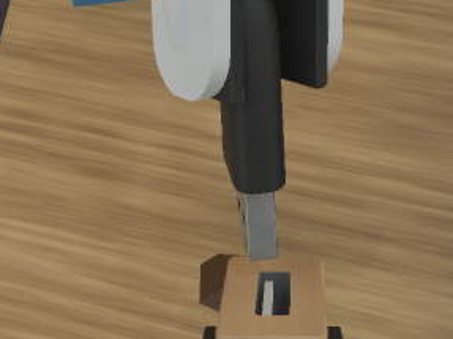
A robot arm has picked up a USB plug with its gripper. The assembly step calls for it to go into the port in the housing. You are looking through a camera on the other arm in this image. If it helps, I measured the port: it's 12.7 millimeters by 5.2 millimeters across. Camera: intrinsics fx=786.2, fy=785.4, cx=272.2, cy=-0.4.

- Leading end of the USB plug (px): (257, 242)
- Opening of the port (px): (273, 292)
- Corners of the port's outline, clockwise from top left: (259, 271), (290, 272), (289, 315), (254, 315)
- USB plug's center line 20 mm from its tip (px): (250, 122)
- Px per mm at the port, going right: 6.4
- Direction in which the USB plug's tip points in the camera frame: [0.05, 0.98, 0.17]
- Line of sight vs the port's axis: 60 degrees
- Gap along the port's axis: 7 mm
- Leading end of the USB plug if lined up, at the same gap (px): (273, 252)
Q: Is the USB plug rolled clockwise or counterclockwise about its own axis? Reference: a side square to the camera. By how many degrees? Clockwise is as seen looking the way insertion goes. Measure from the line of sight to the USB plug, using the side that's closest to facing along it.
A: 8 degrees counterclockwise
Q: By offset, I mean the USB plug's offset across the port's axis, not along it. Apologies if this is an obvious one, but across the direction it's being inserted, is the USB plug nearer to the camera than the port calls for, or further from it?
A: further
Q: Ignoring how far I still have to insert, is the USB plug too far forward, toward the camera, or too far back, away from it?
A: It's too far back.
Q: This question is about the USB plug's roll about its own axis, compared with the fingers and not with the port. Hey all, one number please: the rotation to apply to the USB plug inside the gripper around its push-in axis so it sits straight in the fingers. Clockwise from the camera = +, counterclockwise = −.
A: -27°
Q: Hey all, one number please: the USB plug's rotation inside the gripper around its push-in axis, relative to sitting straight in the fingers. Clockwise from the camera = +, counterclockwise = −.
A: 27°
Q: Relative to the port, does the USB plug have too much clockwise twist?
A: No.
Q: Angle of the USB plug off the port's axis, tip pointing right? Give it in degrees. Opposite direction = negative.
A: 2
